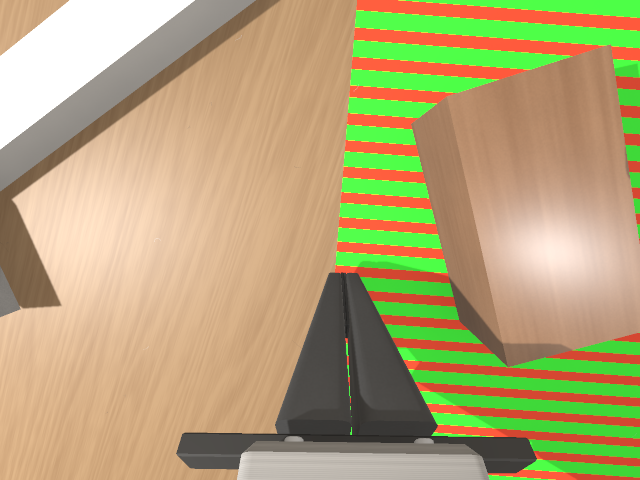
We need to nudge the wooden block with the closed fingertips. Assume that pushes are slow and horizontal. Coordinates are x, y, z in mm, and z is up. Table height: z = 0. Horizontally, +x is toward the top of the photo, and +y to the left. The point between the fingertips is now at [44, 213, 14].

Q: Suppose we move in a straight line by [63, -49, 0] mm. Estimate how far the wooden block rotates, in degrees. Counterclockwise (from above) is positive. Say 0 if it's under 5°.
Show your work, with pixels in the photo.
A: The push goes from [342, 279] to [454, 144].
In the photo, it goes mostly up.
The center of mass is at [517, 214]. Projected to the push's height, it's at [506, 213].
The push's line passes left of the center of mass.
Pushing up, left of the center of mass, turns it clockwise.
Answer: -18
